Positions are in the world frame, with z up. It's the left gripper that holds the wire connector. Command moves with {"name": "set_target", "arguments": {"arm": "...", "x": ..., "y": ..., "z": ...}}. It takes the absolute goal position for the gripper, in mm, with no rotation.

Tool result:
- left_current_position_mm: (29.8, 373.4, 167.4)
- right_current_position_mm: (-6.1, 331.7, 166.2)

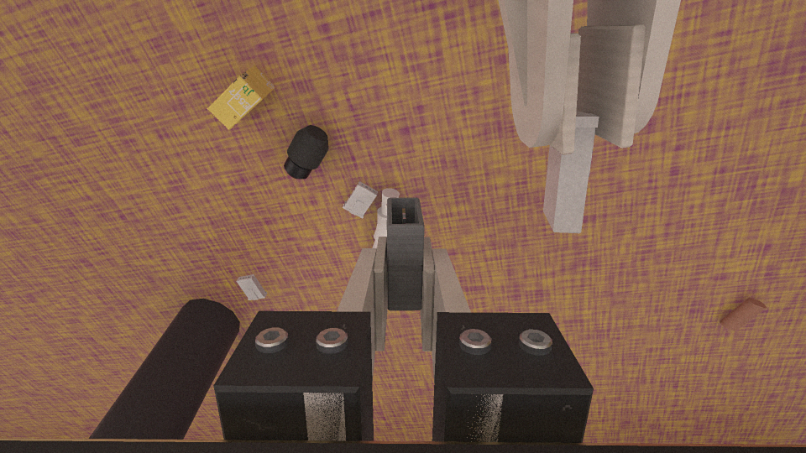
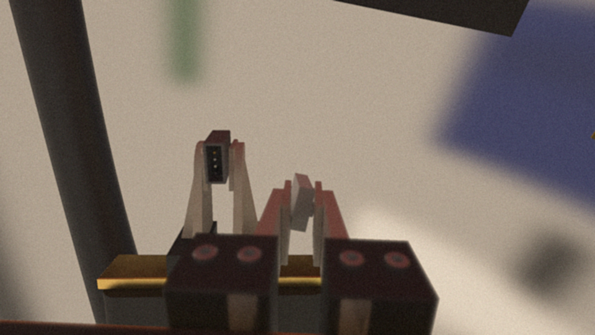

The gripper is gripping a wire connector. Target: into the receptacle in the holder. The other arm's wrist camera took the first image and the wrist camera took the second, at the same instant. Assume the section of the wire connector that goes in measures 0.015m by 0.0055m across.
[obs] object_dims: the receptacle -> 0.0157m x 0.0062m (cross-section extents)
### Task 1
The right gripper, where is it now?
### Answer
(-6.1, 331.7, 166.2)
